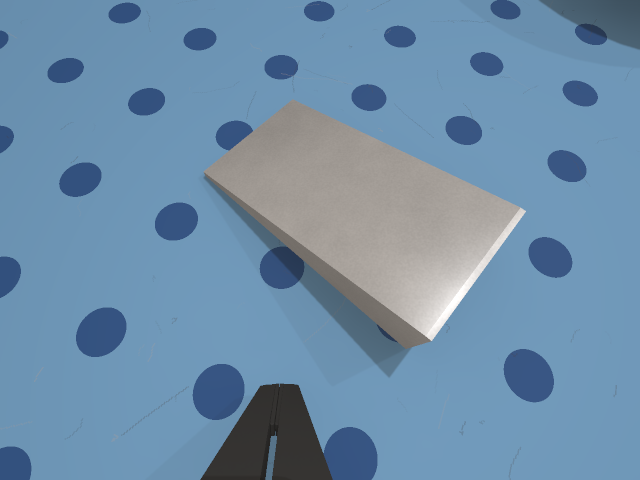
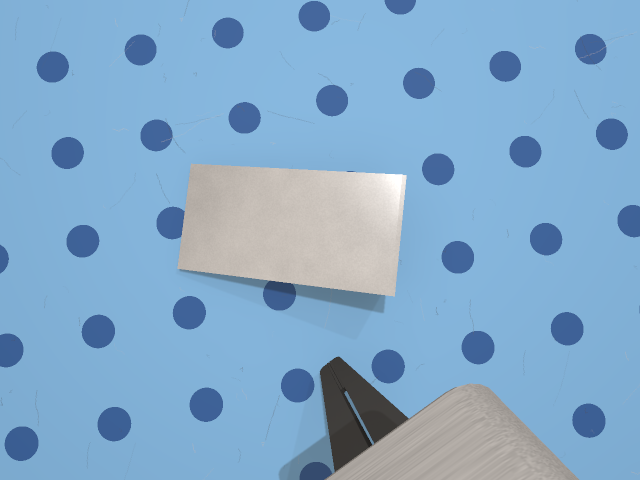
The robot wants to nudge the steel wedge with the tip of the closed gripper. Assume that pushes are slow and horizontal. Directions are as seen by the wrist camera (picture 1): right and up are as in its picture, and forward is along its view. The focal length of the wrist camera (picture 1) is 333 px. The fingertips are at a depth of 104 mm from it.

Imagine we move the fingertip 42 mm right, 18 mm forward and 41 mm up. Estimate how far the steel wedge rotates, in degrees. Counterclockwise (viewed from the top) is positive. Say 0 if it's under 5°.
21

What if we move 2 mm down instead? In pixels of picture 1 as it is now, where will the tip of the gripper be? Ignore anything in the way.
(280, 393)
